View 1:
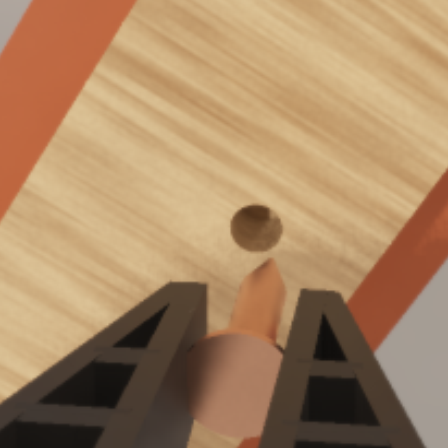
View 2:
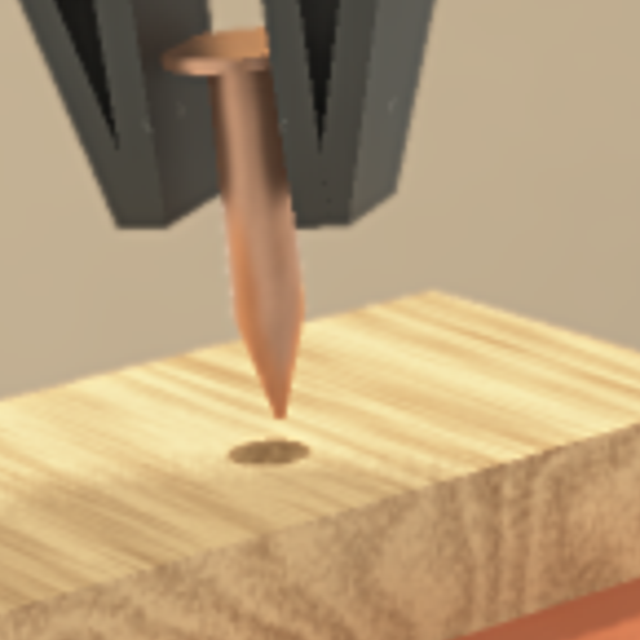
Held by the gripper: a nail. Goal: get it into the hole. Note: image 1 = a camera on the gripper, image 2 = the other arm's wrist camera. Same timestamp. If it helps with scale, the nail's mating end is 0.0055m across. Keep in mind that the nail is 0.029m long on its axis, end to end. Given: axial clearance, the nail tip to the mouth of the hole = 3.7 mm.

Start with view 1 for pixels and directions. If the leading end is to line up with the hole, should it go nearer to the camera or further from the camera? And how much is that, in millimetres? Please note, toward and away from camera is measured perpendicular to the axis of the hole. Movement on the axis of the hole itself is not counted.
2.1 mm nearer
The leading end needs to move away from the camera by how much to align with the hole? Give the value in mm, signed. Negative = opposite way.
-2.1
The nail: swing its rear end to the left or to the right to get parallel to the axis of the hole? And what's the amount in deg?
3° right
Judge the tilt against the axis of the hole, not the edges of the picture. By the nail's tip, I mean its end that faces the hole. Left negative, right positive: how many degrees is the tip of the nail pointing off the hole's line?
3°
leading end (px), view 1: (271, 260)
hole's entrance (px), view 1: (256, 228)
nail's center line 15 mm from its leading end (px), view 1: (255, 320)
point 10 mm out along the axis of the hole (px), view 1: (249, 265)
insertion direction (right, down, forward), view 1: [0.04, -0.39, 0.92]
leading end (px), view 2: (280, 418)
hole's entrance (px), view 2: (268, 453)
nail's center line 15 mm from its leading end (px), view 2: (260, 225)
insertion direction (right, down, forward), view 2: [0.05, 0.98, 0.20]
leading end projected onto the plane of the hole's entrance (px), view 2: (282, 465)
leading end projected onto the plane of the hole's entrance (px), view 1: (273, 247)
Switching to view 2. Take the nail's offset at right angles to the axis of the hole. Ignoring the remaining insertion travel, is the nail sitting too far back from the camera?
No.
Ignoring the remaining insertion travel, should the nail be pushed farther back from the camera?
Yes.
